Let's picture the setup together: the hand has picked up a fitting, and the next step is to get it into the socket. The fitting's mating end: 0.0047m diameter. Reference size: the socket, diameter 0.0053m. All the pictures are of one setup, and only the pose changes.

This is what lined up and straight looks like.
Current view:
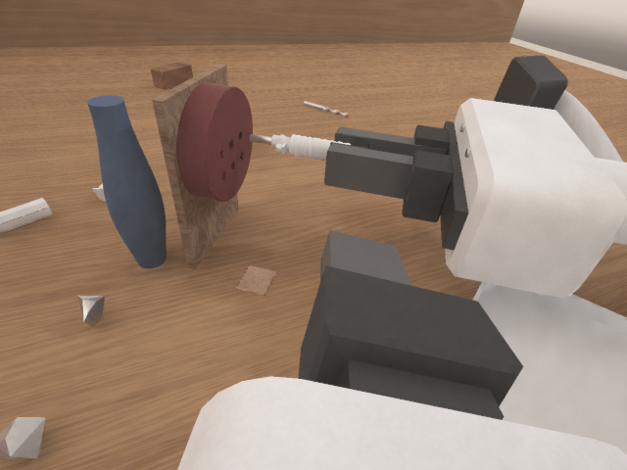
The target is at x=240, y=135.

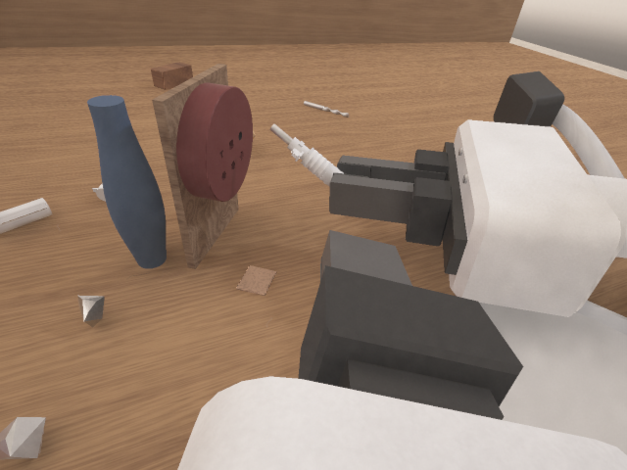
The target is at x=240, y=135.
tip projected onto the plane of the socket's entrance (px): x=240, y=121
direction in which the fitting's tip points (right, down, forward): [-0.77, -0.61, -0.17]

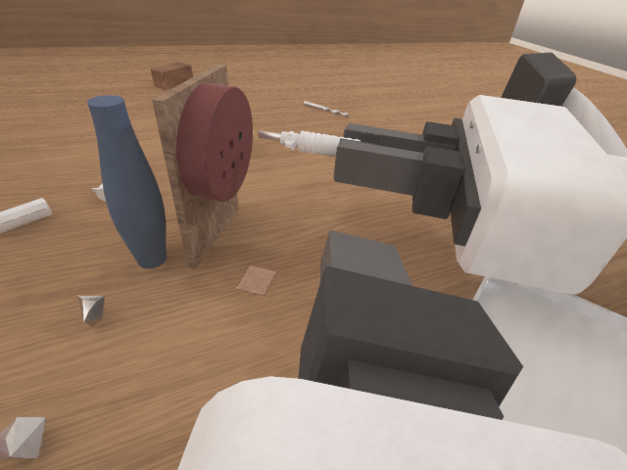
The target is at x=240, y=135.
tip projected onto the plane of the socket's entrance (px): x=241, y=131
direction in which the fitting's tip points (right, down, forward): [-0.97, -0.19, 0.13]

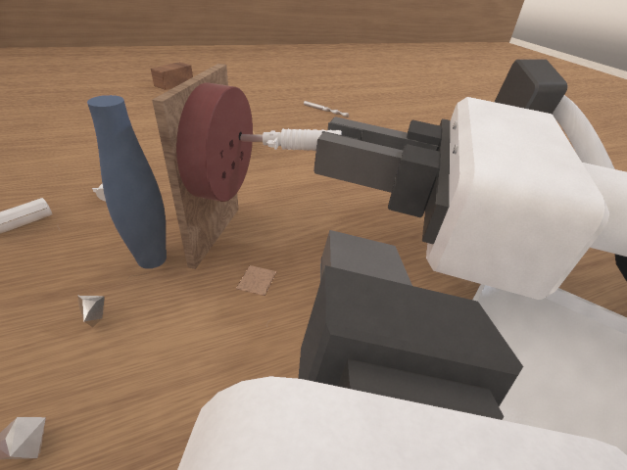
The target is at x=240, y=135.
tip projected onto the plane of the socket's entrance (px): x=240, y=137
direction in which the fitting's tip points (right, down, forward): [-0.99, -0.07, 0.14]

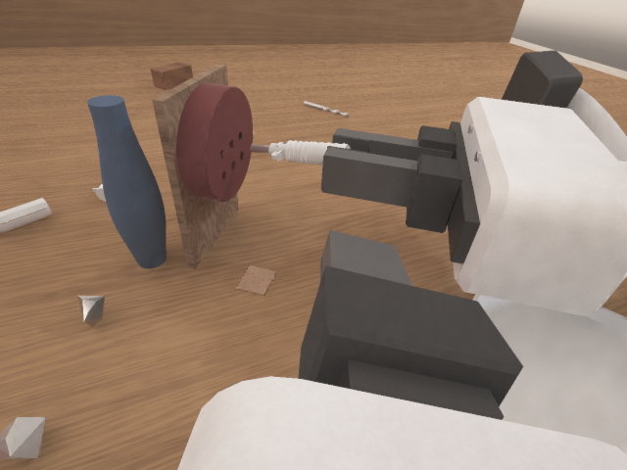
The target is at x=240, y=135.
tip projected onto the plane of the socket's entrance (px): x=237, y=145
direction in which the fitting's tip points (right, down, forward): [-0.91, -0.15, 0.38]

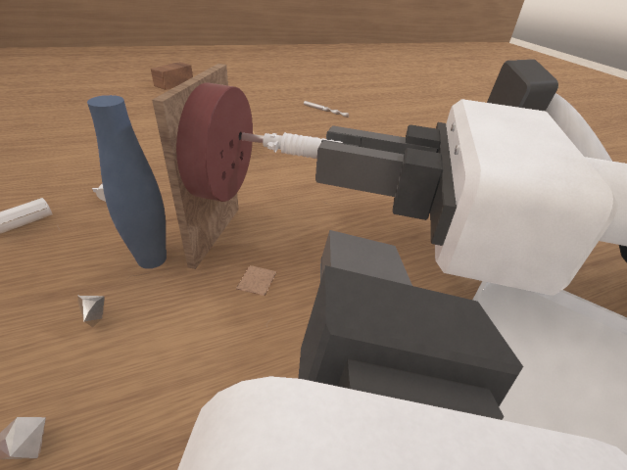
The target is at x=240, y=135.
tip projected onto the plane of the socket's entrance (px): x=240, y=136
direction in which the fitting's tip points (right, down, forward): [-0.97, -0.19, 0.12]
